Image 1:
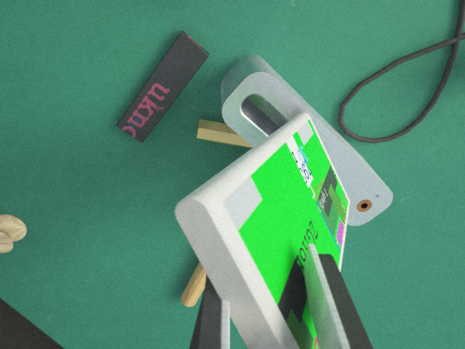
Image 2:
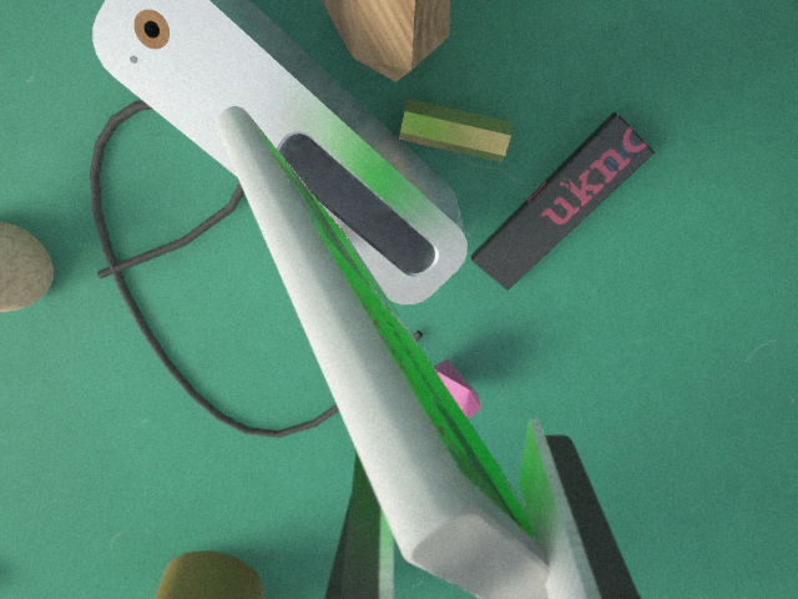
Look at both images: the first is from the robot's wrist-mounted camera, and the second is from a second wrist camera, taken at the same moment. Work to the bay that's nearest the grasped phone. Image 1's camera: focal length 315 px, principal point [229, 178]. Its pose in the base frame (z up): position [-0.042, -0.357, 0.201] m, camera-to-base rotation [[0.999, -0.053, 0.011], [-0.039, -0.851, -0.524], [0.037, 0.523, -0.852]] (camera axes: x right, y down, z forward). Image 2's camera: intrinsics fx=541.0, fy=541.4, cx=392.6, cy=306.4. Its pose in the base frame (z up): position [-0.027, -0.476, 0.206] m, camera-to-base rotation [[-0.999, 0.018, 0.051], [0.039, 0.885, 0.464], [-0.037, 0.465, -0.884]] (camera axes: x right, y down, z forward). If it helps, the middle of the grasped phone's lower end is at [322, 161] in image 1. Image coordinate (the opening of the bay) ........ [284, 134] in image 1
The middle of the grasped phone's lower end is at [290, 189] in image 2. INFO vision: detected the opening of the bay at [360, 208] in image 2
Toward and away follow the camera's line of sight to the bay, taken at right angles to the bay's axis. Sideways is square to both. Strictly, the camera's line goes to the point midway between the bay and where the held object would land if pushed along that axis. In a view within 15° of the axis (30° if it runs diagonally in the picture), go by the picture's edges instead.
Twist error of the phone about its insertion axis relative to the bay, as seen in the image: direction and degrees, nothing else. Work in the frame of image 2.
clockwise 16°
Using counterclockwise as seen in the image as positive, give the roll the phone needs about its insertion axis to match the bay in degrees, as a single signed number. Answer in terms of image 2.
16
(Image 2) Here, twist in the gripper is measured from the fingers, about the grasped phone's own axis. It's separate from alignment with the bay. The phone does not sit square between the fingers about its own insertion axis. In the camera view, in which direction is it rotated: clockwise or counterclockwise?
Counterclockwise
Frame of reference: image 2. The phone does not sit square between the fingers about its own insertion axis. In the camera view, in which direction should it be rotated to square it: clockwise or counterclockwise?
Clockwise
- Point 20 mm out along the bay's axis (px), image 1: [292, 151]
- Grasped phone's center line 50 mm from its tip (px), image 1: [305, 197]
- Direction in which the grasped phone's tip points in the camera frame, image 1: [0.38, -0.32, 0.87]
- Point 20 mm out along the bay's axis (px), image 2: [353, 230]
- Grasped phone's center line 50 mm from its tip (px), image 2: [348, 291]
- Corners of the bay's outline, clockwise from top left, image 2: [296, 126], [442, 254], [416, 280], [271, 158]
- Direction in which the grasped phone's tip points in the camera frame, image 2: [-0.38, -0.58, 0.72]
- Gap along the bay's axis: 13.5 mm
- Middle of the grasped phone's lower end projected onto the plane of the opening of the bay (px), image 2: [299, 177]
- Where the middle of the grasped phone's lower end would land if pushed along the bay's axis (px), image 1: [315, 149]
